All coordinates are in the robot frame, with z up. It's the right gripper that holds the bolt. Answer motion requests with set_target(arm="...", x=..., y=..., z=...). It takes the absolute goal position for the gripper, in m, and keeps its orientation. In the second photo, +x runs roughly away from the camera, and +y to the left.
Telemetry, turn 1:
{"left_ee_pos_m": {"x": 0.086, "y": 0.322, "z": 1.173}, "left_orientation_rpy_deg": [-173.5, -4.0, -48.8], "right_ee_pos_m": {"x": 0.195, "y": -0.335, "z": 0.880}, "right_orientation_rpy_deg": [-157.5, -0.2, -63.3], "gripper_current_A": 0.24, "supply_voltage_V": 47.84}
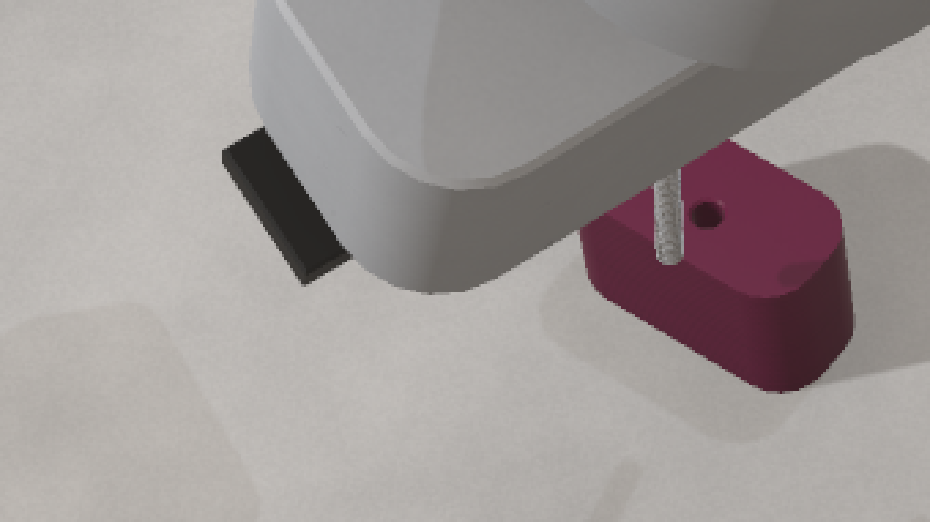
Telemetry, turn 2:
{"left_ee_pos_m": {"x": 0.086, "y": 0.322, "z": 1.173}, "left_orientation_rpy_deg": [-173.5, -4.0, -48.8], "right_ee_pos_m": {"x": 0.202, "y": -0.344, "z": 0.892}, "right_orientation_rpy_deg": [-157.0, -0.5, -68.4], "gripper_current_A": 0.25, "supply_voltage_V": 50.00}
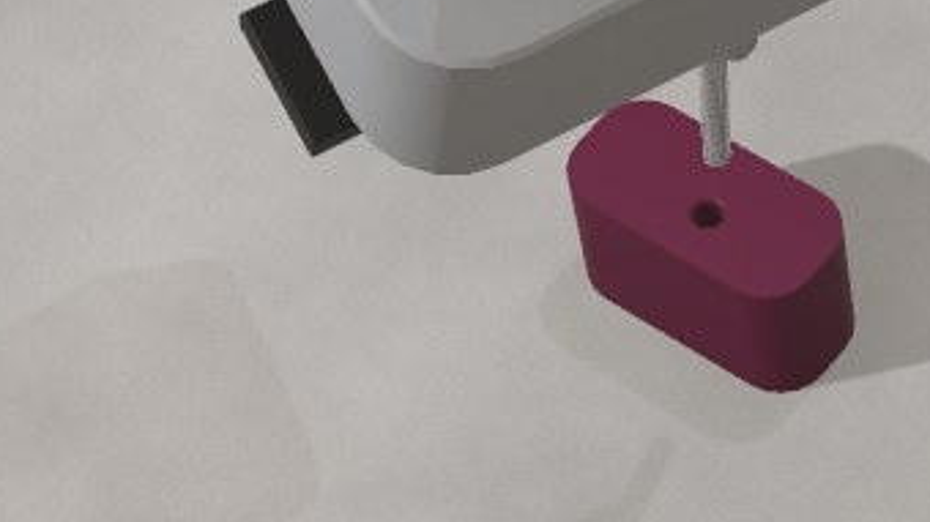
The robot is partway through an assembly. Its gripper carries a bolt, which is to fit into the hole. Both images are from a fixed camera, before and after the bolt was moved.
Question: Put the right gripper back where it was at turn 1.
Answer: set_target(arm="right", x=0.195, y=-0.335, z=0.880)

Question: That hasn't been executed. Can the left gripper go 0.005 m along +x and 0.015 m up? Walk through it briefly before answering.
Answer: Now at {"x": 0.086, "y": 0.322, "z": 1.173}
Move by {"x": 0.005, "y": 0.000, "z": 0.015}
x: 0.086 + 0.005 = 0.091
y: 0.322 + 0.000 = 0.322
z: 1.173 + 0.015 = 1.188
Answer: set_target(arm="left", x=0.091, y=0.322, z=1.188)

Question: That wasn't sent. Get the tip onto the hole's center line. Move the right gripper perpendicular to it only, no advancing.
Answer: set_target(arm="right", x=0.210, y=-0.341, z=0.892)
